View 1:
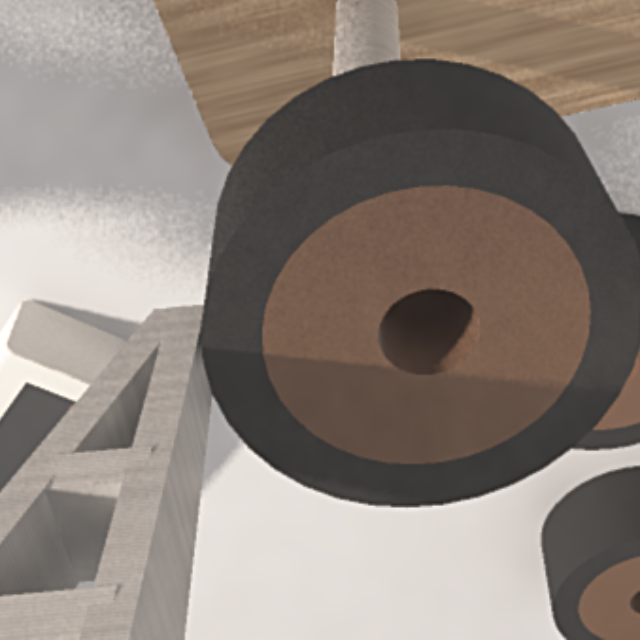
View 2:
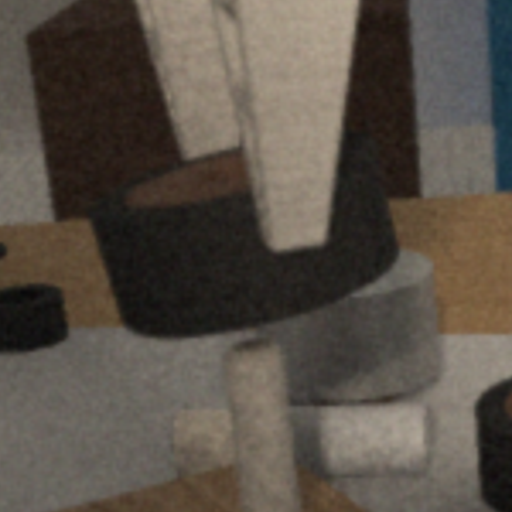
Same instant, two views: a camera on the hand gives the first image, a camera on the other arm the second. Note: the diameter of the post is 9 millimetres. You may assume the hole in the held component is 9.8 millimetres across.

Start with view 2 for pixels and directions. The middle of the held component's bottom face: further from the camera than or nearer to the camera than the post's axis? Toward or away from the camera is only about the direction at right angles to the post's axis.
Further
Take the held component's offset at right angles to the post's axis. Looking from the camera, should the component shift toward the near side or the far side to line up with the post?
Near side
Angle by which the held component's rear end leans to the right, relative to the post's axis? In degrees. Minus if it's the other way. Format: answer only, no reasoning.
-9
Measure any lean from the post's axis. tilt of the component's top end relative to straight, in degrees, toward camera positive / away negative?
-2°
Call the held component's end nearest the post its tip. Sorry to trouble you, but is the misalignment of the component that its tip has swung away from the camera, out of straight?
No
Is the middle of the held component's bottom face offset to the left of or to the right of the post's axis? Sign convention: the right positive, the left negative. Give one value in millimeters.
2
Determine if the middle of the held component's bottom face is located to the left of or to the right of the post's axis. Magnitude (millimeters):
Right, 2 mm
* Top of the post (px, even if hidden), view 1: (368, 175)
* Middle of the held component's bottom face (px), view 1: (411, 236)
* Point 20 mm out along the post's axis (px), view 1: (370, 297)
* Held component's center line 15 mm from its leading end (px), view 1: (426, 316)
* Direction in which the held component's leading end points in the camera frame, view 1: [-0.13, -0.38, 0.92]
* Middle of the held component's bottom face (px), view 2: (262, 288)
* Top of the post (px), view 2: (252, 345)
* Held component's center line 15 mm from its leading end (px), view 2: (235, 190)
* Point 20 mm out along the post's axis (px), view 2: (237, 212)
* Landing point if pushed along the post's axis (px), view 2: (267, 334)
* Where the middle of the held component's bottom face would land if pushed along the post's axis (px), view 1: (408, 196)
